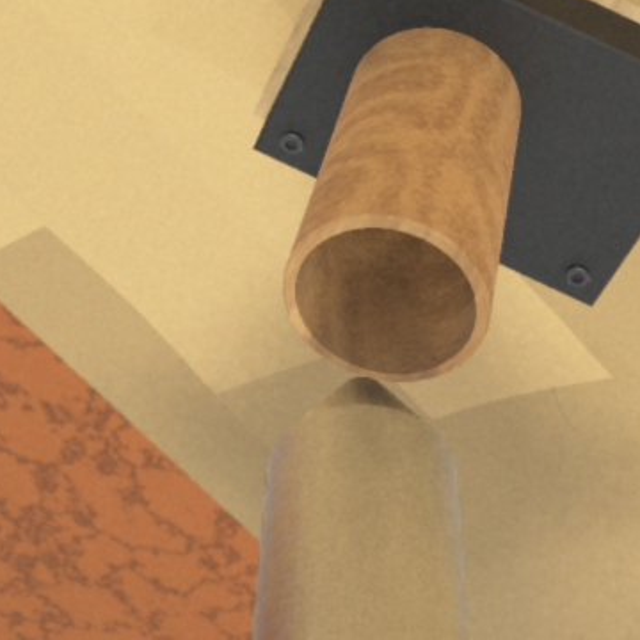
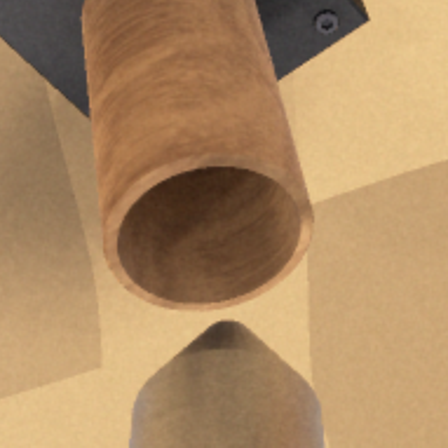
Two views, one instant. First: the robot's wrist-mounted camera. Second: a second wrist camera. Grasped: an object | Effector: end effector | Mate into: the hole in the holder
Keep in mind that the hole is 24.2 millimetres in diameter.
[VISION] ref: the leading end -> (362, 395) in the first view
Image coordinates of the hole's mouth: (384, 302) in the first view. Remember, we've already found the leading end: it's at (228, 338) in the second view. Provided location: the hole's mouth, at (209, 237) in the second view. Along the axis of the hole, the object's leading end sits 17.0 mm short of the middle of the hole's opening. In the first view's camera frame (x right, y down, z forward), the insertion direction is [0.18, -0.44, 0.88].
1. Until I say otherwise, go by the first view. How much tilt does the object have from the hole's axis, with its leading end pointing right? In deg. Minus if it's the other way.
-10
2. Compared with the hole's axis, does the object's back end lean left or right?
right
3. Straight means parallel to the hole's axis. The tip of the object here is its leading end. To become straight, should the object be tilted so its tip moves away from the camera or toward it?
It should be tilted so its tip moves toward the camera.
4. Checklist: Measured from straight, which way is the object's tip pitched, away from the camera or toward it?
The tip is pitched 2° away from the camera.
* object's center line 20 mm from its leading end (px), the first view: (361, 527)
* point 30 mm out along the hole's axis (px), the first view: (341, 477)
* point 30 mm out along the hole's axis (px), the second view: (245, 428)
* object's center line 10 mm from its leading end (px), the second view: (227, 402)
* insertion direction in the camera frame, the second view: [-0.14, -0.50, 0.85]
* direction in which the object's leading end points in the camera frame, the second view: [0.01, -0.44, 0.90]
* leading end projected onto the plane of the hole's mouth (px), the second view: (209, 237)
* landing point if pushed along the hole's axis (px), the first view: (385, 302)
